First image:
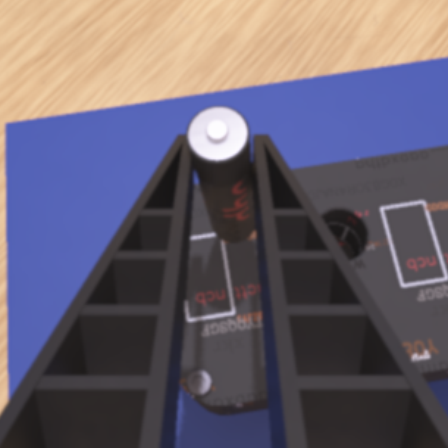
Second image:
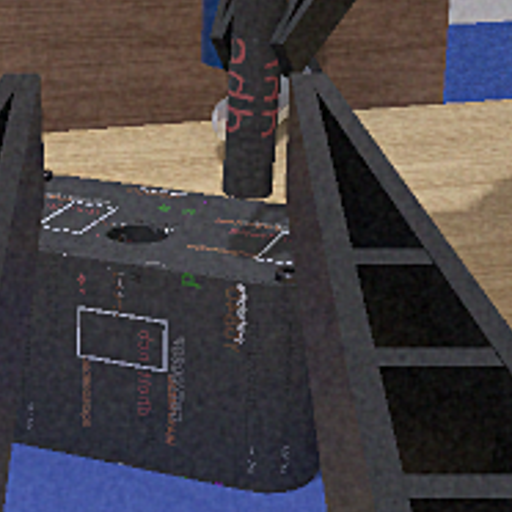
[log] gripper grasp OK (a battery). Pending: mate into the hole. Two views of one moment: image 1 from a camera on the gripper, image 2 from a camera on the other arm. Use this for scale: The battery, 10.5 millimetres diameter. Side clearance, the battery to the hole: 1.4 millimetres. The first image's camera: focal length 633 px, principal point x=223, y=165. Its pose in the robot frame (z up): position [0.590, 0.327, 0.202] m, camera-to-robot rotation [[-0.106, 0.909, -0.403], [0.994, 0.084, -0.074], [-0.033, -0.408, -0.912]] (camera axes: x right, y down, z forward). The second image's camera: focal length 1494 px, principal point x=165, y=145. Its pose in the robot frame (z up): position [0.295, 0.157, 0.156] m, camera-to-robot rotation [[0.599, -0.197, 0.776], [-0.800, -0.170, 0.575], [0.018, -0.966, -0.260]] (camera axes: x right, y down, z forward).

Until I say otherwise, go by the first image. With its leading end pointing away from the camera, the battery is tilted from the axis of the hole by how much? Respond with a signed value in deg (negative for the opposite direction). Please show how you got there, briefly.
If it were straight, the battery would be seen about 19° from end-on
It's seen about 19° from end-on
Its upper end leans 19 - 19 = 0°
Final answer: 0
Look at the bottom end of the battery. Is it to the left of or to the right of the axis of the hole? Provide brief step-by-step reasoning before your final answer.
Leading end at x=233, y=221, hole at x=341, y=234
Gap along the axis ≈ 13.3 mm
Pushed straight in, it lands at x=234, y=239
Its miss has a component of 103.3 px to the left
Scale that way ≈ 4.12 px/mm
Offset = 103.3 / 4.12 = 25.1 mm
Final answer: Left
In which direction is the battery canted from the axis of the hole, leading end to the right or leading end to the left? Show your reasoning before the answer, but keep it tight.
Leading end at x=233, y=221
30 mm back along its center line: x=224, y=167
If it were straight, that would be at x=230, y=167
The difference has a component of 6.6 px to the left
At about 5.44 px/mm, that's 6.6 / 5.44 = 1.2 mm
Its upper end leans asin(1.2 / 30) = 2° that way, so its leading end points to the right
Final answer: Right
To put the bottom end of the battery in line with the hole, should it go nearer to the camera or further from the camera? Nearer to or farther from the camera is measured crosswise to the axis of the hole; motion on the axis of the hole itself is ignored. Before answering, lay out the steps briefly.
The first image: leading end at x=233, y=221, hole at x=341, y=234
The second image: leading end at x=246, y=193, hole at x=137, y=233
Let g be the gap along the axis, d the offset away from the first image's camera, and s the offset to the right in the first image
s ≈ -25.1 mm
In the first image it looks -7.2 mm out along the axis: 0.34 g + 0.92 d + 0.22 s = -7.2
In the second image it looks 8.5 mm out along the axis: 0.95 g - 0.23 d + 0.22 s = 8.5
Solving: g = 13.1 mm, d = -6.7 mm
Final answer: Further
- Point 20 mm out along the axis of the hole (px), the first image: x=353, y=205
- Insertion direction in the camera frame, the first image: [0.03, 0.41, 0.91]
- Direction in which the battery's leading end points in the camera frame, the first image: [0.08, 0.41, 0.91]
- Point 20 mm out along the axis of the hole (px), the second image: x=138, y=144
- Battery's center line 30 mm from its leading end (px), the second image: x=257, y=52
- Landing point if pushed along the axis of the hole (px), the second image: x=244, y=253
